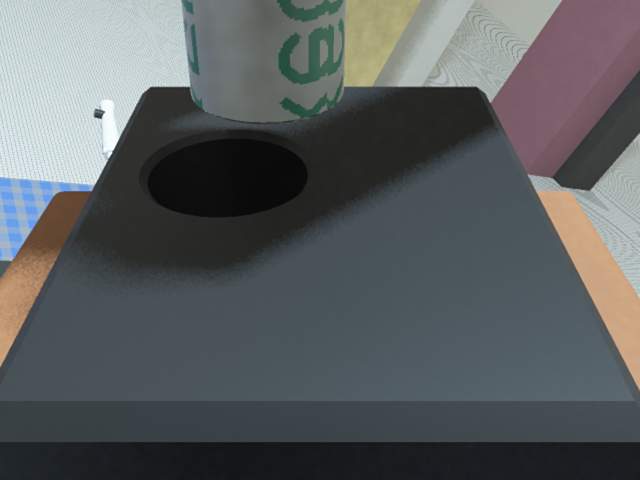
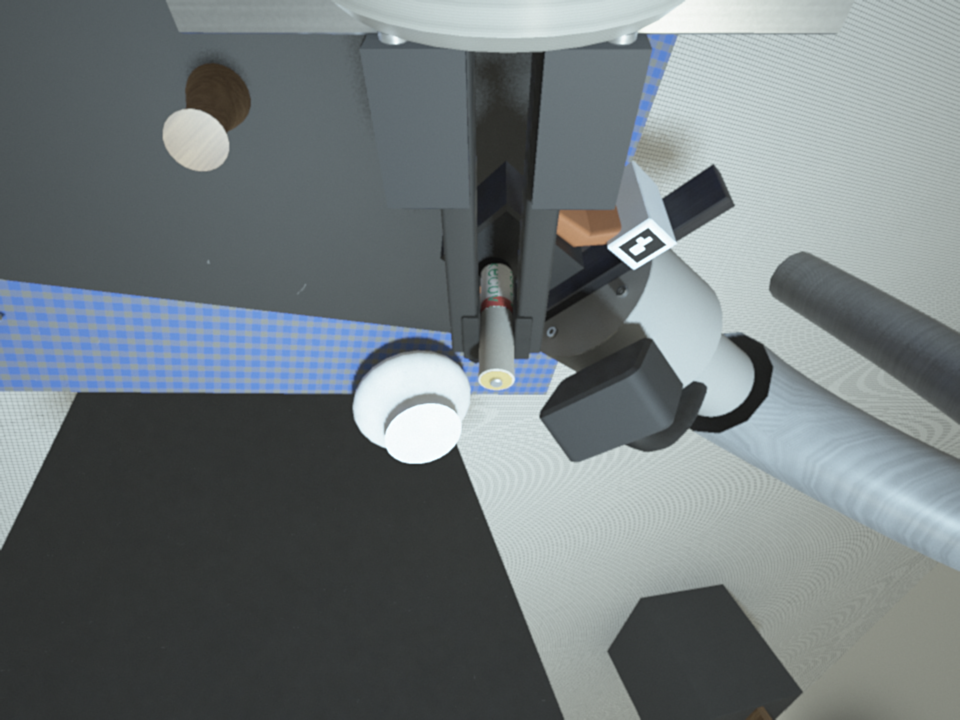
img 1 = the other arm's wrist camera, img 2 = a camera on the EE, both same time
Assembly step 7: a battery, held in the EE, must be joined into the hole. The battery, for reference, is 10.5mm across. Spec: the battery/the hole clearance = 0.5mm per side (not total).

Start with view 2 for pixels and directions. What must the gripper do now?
Move the battery 0.12 cm left and 0.31 cm away from the camera. Then guide it straight in.
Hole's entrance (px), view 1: (228, 168)
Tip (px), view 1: (268, 94)
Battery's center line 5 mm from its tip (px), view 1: (265, 22)
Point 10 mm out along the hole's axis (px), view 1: (216, 31)
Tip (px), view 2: (496, 274)
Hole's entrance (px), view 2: (493, 270)
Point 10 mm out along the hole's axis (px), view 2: (493, 291)
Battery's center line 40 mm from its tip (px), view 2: (496, 369)
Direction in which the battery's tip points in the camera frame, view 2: [0.02, -0.80, 0.60]
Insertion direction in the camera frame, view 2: [0.02, -0.80, 0.60]
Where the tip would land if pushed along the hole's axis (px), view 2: (496, 263)
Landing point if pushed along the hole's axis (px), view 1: (270, 159)

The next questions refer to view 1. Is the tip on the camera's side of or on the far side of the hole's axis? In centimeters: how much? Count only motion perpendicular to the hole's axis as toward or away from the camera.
Far side, 0.10 cm

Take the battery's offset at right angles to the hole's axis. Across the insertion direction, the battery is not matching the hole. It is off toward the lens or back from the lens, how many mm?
Back from the lens, 1.0 mm.
